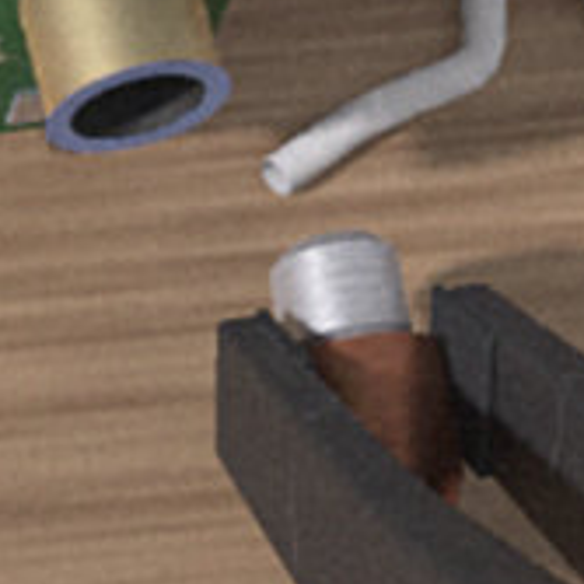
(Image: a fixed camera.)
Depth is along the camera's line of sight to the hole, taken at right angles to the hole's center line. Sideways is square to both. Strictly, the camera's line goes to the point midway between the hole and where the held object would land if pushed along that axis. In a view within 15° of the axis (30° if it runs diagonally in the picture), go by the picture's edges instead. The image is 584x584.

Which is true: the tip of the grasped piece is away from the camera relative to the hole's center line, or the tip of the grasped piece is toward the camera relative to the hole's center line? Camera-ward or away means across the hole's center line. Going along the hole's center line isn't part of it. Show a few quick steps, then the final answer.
Tip at (328, 246), hole at (137, 107)
Gap along the axis ≈ 7.6 mm
Pushed straight in, it lands at (312, 188)
Its miss has a component of 125.9 px away from the camera
Scale that way ≈ 3.62 px/mm
Offset = 125.9 / 3.62 = 34.8 mm
=> Away
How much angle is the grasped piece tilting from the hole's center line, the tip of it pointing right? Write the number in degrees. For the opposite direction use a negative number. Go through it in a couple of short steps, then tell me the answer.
Tip at (328, 246)
20 mm back along its center line: (362, 410)
If it were straight, that would be at (373, 403)
The difference has a component of 12.6 px left
At about 9.27 px/mm, that's 12.6 / 9.27 = 1.4 mm
Its back end leans asin(1.4 / 20) = 4° that way, so its tip points right
=> 4
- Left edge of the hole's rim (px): (69, 127)
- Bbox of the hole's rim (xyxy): [69, 72, 206, 140]
